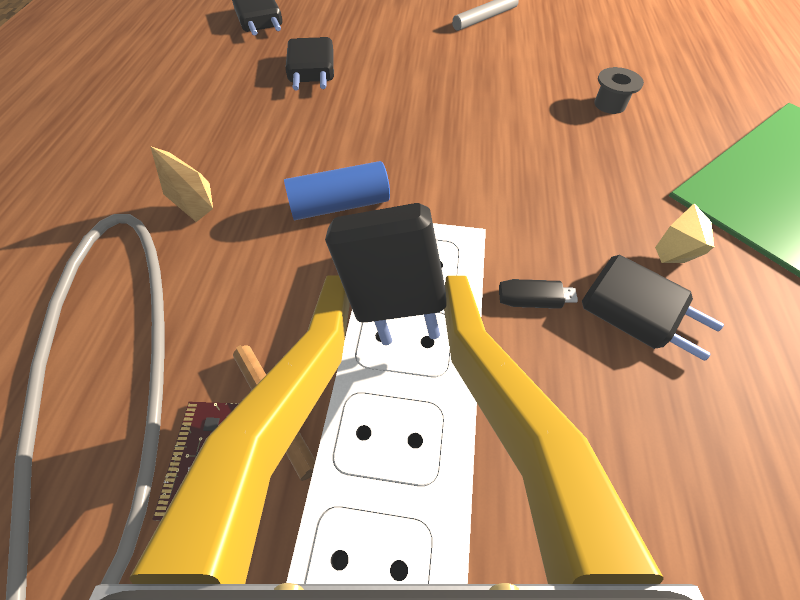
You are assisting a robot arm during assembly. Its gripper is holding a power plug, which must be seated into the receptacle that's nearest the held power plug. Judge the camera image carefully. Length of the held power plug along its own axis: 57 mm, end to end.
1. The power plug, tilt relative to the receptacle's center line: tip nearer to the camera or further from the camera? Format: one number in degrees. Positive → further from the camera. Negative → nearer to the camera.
-14
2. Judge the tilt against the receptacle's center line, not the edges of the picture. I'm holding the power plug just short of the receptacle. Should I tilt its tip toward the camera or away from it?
Away from the camera.
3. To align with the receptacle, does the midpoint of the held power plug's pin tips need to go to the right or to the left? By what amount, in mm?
Left, 2.5 mm
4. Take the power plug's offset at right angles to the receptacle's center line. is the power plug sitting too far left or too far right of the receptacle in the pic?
too far right
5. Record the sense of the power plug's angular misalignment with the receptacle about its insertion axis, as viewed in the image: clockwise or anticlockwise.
anticlockwise
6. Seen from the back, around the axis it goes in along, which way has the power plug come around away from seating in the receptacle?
Counterclockwise
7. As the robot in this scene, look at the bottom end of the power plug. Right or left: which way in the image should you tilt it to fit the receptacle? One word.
left
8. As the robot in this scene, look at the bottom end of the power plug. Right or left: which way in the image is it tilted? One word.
right
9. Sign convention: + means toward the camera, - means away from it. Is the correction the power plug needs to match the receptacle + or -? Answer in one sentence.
The correction is -.
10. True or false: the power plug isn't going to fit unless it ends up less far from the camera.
False
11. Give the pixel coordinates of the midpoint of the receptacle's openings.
(404, 339)
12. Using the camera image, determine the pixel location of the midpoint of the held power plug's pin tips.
(410, 339)
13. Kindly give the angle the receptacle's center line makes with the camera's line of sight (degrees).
29°
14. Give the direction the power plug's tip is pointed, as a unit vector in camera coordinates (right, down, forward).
[0.21, 0.73, 0.65]
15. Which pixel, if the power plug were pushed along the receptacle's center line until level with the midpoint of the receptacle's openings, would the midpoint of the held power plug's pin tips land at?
(410, 349)
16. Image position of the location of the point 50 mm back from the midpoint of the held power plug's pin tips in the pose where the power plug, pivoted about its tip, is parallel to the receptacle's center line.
(415, 259)
